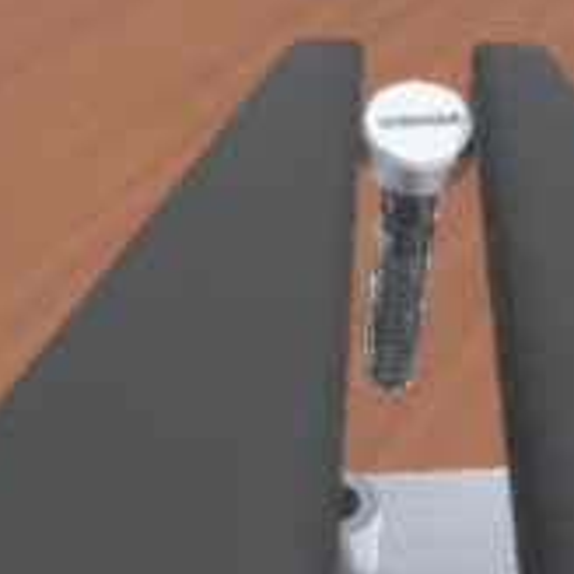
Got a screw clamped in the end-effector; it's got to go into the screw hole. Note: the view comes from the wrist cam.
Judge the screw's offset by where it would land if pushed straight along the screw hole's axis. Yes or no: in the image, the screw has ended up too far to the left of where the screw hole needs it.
No
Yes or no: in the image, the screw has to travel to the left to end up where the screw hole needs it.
Yes
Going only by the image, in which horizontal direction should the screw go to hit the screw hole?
Leftward
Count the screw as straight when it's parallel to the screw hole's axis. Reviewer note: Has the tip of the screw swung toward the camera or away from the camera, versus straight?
The tip has swung 17.9° away from the camera.
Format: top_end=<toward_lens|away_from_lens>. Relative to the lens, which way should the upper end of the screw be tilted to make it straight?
top_end=away_from_lens
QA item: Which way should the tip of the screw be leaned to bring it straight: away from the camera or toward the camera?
The tip should be leaned 17.9° toward the camera.
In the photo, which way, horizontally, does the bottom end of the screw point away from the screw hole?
Left
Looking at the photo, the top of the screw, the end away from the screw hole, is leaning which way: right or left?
right
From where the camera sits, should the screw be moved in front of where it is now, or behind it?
in front
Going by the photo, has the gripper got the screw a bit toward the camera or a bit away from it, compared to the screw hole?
A bit away from the camera, 2 mm.
